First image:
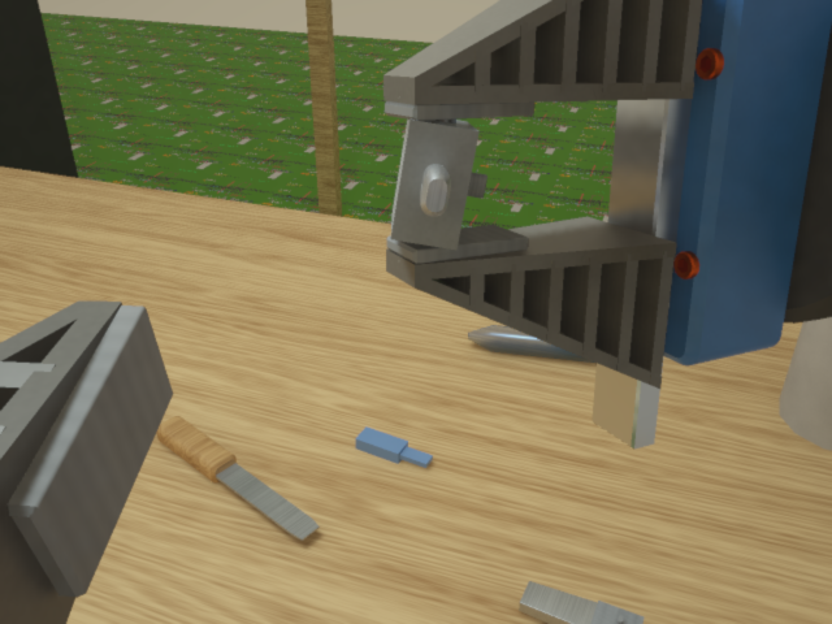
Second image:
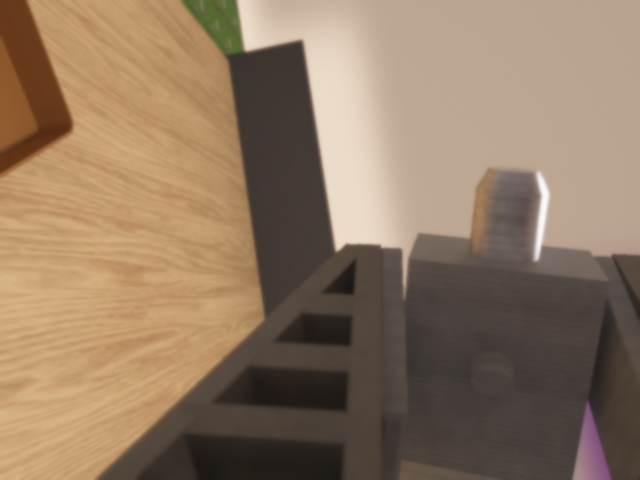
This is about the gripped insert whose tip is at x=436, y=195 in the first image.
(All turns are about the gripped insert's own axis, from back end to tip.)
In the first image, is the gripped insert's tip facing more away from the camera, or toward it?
toward

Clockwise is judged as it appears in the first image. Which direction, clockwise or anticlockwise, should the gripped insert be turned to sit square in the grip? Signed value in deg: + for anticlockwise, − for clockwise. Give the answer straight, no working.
9.7
